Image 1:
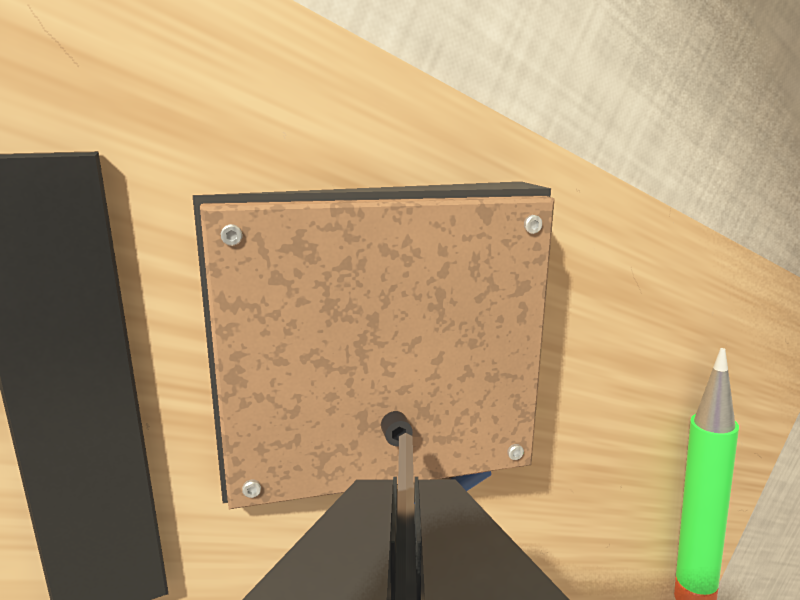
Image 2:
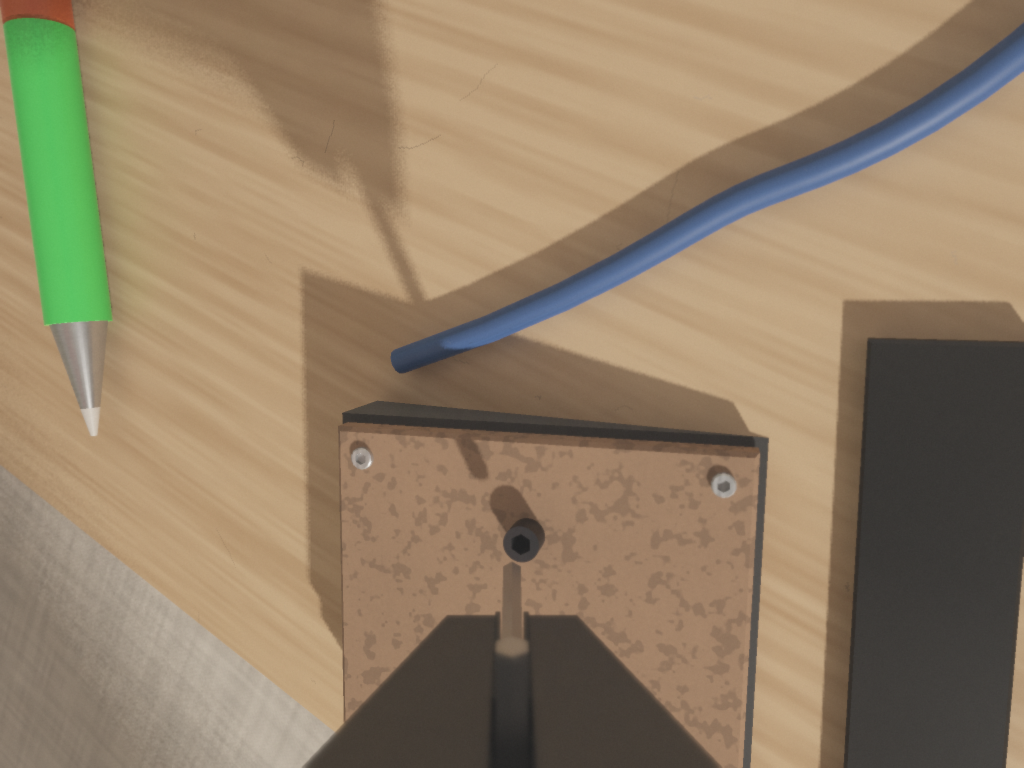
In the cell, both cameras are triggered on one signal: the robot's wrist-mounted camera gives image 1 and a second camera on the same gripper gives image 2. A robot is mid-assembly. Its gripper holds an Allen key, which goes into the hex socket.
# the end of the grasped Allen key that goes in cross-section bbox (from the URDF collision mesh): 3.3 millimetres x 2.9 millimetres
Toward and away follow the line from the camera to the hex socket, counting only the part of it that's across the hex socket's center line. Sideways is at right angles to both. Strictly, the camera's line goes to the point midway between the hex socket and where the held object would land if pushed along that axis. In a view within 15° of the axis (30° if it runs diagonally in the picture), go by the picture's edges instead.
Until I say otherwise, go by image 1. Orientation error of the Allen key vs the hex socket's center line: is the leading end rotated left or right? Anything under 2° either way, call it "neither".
right

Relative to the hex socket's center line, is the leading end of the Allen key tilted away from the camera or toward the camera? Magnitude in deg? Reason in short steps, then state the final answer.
Leading end at x=405, y=439
30 mm back along its center line: x=405, y=520
If it were straight, that would be at x=451, y=530
The difference has a component of 25.8 px toward the camera
At about 4.77 px/mm, that's 25.8 / 4.77 = 5.4 mm
Its tail end leans asin(5.4 / 30) = 10° that way, so its leading end points away from the camera
=> 10° away

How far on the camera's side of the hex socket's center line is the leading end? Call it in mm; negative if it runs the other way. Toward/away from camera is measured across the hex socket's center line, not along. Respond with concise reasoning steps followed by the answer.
Image 1: leading end at x=405, y=439, hex socket at x=399, y=433
Image 2: leading end at x=511, y=570, hex socket at x=520, y=544
Let g be the gap along the axis, d the offset away from image 1's camera, and s the offset to the right in image 1
s ≈ 0.8 mm
In image 1 it looks 1.7 mm out along the axis: 0.54 g + 0.84 d = 1.7
In image 2 it looks 4.2 mm out along the axis: 0.4 g - 0.49 d + 0.77 s = 4.2
Solving: g = 6.4 mm, d = -2.1 mm
=> 2.1
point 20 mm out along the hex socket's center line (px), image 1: x=424, y=485
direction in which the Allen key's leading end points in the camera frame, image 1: [0.00, -0.22, 0.98]
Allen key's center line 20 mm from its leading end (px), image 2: x=511, y=635
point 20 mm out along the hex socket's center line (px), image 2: x=487, y=588
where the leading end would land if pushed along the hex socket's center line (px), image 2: x=521, y=557
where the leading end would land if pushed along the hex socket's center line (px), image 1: x=398, y=425

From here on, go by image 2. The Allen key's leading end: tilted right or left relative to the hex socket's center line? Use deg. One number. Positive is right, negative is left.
-15

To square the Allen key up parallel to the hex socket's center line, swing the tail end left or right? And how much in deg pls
15° left
